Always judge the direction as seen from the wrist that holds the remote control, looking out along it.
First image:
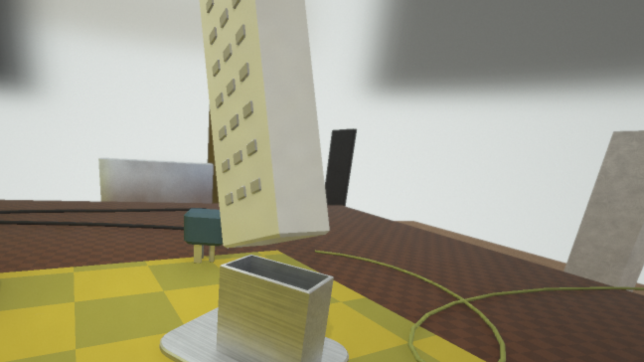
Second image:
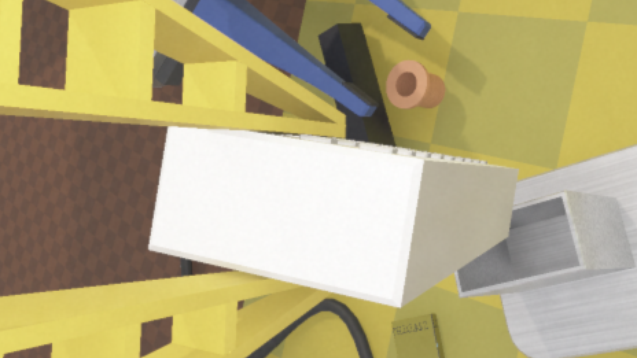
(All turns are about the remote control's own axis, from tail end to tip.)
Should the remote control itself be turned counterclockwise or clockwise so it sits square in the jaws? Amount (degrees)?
7.3 degrees counterclockwise
